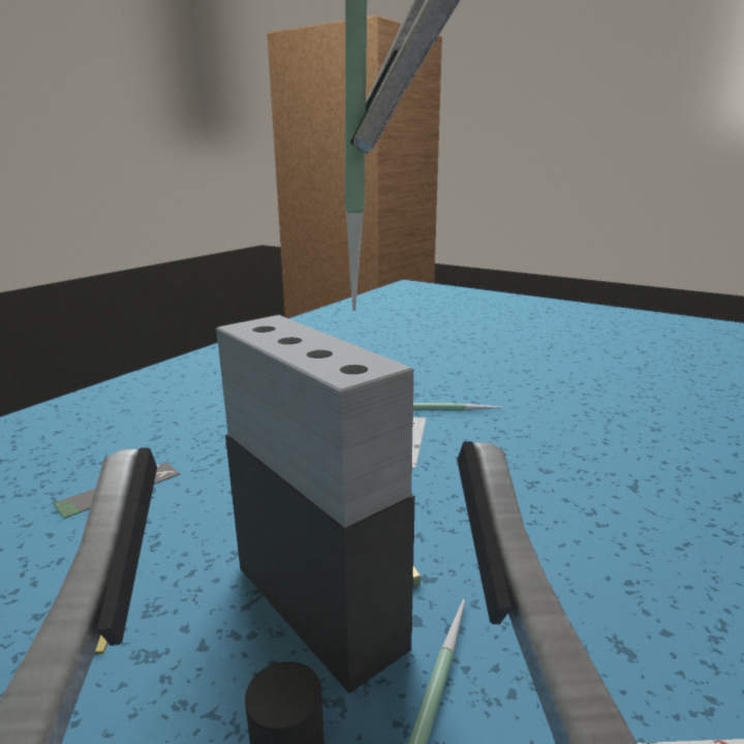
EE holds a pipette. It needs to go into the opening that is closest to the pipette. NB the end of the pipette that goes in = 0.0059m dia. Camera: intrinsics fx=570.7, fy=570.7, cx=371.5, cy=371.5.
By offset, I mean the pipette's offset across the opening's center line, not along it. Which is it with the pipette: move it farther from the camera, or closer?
Move it closer to the camera, 1.9 mm.
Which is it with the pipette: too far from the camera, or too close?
Too far from the camera, 1.9 mm.
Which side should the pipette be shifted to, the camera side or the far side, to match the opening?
The camera side, 1.9 mm.
